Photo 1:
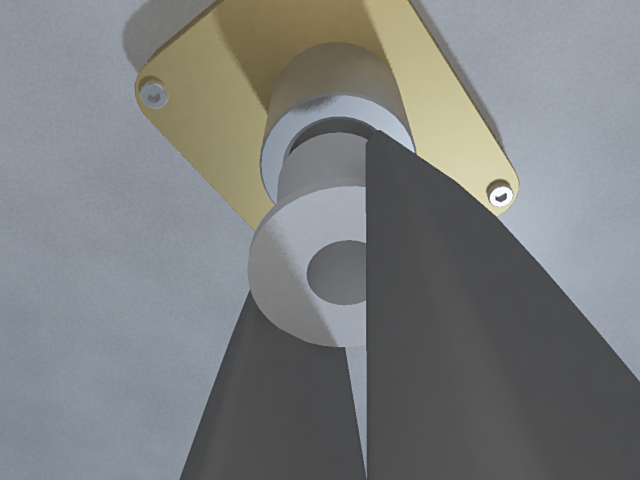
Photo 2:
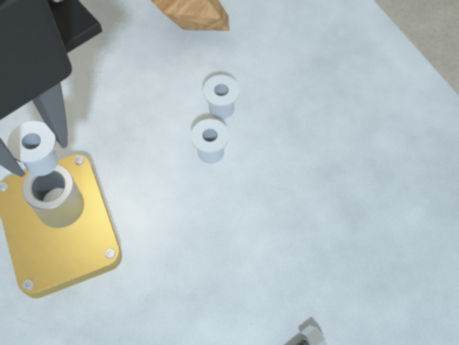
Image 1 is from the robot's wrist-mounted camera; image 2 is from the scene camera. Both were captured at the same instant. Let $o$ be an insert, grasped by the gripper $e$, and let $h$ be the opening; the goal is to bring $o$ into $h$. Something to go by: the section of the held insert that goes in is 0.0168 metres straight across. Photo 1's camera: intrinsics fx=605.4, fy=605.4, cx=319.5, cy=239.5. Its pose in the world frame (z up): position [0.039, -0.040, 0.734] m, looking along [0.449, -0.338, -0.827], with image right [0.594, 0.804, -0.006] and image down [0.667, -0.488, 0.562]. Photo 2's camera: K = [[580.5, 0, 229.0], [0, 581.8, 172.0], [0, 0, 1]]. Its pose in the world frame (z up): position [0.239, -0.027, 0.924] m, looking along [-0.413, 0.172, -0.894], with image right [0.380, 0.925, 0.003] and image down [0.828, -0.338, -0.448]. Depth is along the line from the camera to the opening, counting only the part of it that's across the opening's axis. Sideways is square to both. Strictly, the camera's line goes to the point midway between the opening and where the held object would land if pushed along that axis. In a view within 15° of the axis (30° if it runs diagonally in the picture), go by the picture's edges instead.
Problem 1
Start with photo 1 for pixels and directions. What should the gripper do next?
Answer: Tilt the insert's rear end 2° left, pivoting on its leading end. Move the insert 5.9 mm farther from the camera. Then slide it straight in.
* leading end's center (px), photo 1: [336, 187]
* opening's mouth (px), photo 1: [338, 168]
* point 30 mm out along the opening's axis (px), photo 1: [342, 275]
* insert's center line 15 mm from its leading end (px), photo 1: [343, 245]
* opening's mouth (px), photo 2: [47, 185]
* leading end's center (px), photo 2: [41, 161]
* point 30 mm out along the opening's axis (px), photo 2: [30, 159]
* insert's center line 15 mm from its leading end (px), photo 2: [34, 147]
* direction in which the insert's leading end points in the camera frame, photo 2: [-0.05, 0.45, 0.89]
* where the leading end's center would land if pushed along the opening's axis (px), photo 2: [50, 175]
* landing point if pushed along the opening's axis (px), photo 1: [334, 137]
